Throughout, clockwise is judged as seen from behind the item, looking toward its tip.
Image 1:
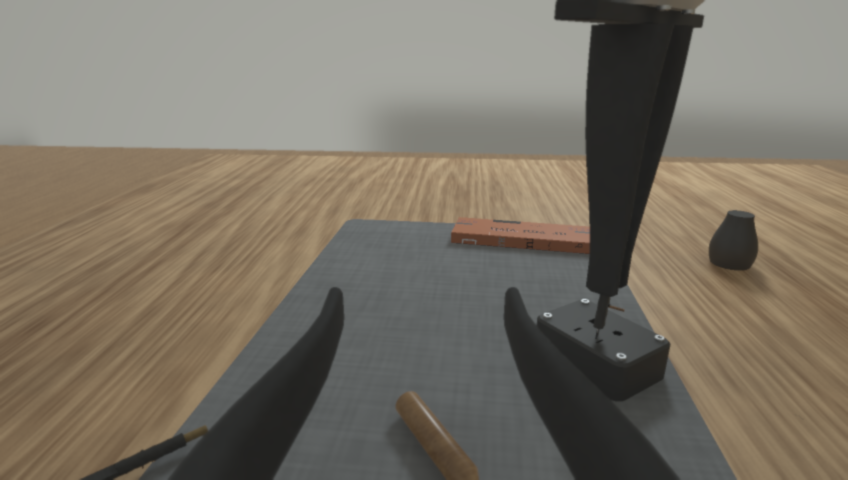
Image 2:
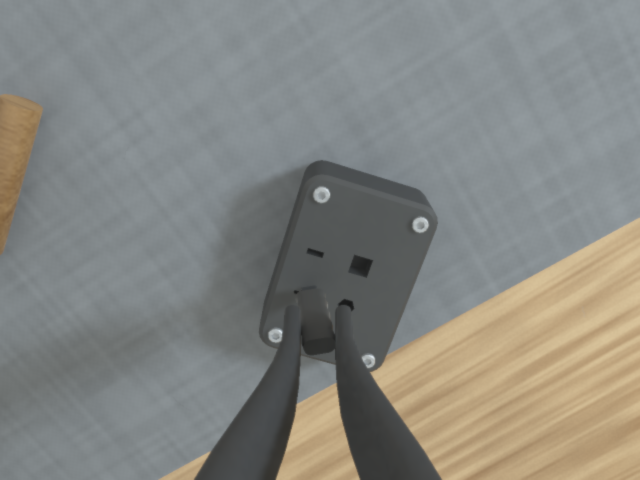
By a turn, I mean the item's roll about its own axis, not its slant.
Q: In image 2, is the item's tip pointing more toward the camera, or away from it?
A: away

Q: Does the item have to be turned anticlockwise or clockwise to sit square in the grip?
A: clockwise
